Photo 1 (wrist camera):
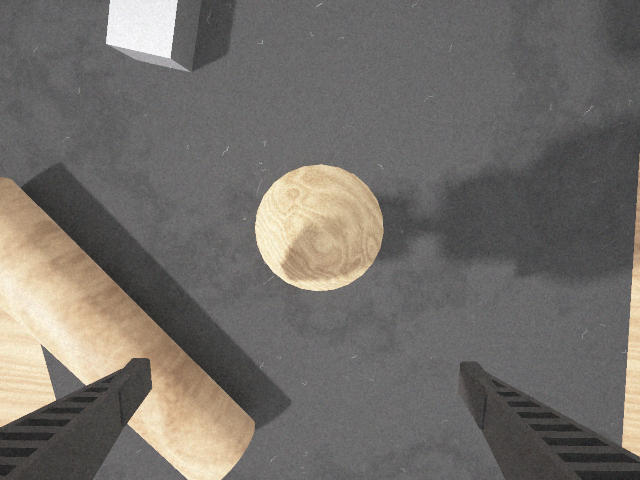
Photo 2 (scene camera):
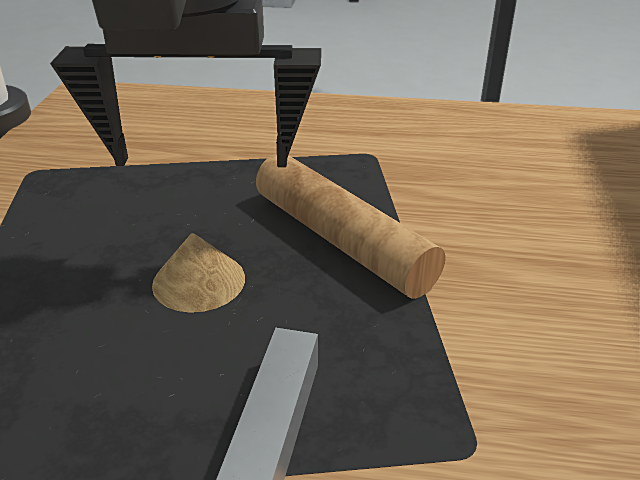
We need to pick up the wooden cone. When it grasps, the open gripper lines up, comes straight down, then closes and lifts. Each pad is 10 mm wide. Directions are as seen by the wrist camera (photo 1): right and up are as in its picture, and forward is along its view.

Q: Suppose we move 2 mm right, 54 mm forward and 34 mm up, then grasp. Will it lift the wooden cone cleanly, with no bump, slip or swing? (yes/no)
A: no

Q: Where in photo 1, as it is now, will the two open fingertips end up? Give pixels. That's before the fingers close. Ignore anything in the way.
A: (202, 267) and (423, 270)
